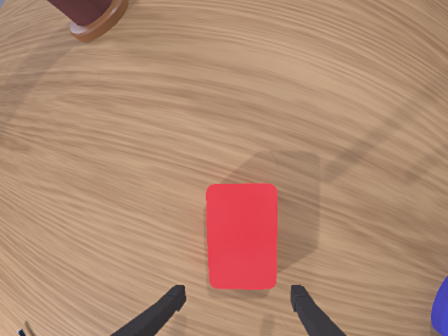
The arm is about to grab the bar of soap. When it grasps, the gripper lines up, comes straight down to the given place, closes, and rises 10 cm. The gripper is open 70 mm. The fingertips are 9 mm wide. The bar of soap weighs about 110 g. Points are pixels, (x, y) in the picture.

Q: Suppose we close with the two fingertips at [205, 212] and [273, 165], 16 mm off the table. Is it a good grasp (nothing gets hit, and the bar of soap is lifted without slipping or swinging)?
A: No
